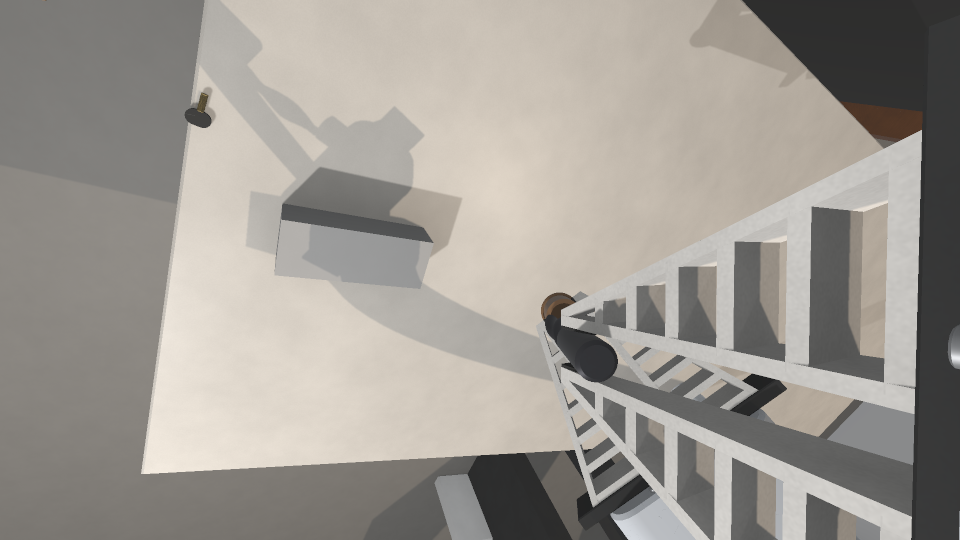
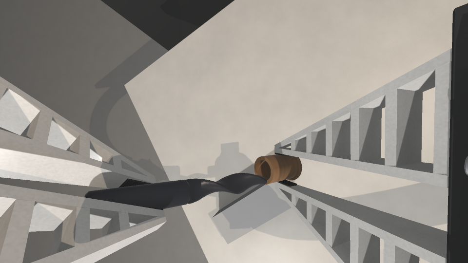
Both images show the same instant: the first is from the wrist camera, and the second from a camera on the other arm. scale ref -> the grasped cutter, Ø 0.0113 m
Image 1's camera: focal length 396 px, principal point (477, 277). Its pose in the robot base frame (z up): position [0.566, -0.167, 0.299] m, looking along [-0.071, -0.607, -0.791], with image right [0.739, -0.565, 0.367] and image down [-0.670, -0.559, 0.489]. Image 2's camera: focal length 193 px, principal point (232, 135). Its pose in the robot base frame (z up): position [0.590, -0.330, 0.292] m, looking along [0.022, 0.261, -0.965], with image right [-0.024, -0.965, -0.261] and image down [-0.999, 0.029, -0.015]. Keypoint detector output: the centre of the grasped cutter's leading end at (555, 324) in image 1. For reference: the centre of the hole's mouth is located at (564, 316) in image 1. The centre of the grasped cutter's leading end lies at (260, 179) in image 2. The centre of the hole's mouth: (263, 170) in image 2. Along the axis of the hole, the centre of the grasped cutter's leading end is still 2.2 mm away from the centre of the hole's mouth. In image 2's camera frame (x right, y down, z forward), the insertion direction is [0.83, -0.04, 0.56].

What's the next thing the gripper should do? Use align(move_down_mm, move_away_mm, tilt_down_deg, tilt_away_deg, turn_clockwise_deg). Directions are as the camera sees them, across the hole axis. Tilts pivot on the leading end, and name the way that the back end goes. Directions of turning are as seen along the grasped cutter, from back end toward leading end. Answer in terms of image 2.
align(-5.2, -1.9, 3, 1, 0)
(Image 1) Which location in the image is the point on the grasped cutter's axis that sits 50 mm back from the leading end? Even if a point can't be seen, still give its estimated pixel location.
(573, 340)
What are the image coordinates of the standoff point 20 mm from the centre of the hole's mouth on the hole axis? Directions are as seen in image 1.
(569, 322)
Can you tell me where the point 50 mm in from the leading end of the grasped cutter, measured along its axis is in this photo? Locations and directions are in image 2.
(179, 192)
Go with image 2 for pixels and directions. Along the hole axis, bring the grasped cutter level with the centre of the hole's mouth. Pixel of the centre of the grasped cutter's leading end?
(263, 179)
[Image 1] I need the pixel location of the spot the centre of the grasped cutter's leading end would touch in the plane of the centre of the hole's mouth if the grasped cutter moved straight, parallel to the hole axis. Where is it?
(555, 323)
